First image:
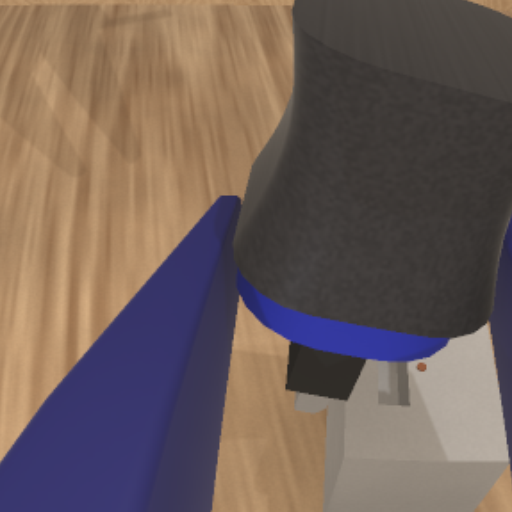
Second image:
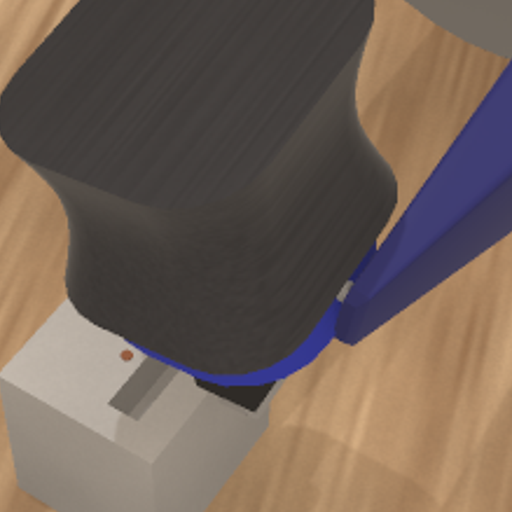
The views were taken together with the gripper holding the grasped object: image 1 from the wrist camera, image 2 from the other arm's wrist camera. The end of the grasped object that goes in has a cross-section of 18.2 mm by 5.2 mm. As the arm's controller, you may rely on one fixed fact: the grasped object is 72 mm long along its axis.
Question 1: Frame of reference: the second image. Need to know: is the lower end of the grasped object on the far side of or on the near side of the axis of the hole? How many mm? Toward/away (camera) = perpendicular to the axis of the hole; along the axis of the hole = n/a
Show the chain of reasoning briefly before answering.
The second image: leading end at x=269, y=384, hole at x=156, y=372
The first image: leading end at x=305, y=385, hole at x=392, y=365
Let g be the gap along the axis, d the offset away from the second image's camera, and s the offset to the right in the second image
s ≈ 18.1 mm
In the second image it looks -2.7 mm out along the axis: 0.58 g + 0.81 d - 0.05 s = -2.7
In the first image it looks -8.7 mm out along the axis: 0.6 g - 0.52 d - 0.6 s = -8.7
Solving: g = 1.0 mm, d = -3.0 mm
So: near side, 3.0 mm

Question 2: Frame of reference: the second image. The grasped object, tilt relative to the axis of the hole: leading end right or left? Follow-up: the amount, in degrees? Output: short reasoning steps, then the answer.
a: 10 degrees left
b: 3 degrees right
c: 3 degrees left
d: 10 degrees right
Leading end at x=269, y=384
50 mm back along its center line: x=214, y=177
If it were straight, that would be at x=282, y=165
The difference has a component of 67.8 px left
At about 7.6 px/mm, that's 67.8 / 7.6 = 8.9 mm
Its rear end leans asin(8.9 / 50) = 10° that way, so its leading end points right
So: d

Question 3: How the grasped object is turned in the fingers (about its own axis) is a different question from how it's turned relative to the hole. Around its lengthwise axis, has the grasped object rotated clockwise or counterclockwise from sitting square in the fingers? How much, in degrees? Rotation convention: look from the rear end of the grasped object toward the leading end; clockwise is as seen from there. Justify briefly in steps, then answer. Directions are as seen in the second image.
Across its leading end, its midline runs from x=259, y=379 to x=279, y=388
Square in the fingers, that would run from x=260, y=379 to x=279, y=388
So it's rolled about 1° counterclockwise
So: counterclockwise, 1 degree

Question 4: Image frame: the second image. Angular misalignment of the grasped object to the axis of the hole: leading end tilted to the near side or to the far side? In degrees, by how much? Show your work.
If it were straight, the grasped object would be seen about 35° from end-on
It's seen about 34° from end-on
Its rear end leans 35 - 34 = 1° to the near side, so its leading end points to the far side
So: far side, 1 degree

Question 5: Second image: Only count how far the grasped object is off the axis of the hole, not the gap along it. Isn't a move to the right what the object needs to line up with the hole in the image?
No

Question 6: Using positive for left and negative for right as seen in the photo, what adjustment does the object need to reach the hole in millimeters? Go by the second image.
+18.1 mm
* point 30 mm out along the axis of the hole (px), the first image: x=425, y=263
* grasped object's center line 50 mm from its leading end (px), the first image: x=388, y=166
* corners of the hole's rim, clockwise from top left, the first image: x=376, y=328, x=405, y=330, x=410, y=406, x=378, y=404
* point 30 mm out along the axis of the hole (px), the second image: x=150, y=251
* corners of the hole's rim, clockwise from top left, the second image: x=173, y=325, x=204, y=340, x=138, y=421, x=107, y=404
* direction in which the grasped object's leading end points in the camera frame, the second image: [0.26, 0.60, 0.75]
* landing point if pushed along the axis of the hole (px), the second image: x=269, y=388
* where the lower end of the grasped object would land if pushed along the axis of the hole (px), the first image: x=305, y=388

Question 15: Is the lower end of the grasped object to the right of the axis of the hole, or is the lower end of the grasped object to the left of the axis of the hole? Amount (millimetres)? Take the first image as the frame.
left, 15.1 mm

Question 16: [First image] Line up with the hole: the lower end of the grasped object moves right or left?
right

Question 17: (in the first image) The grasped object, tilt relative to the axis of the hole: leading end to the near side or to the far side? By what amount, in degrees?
near side, 8 degrees

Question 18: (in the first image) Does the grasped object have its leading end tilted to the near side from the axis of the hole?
yes
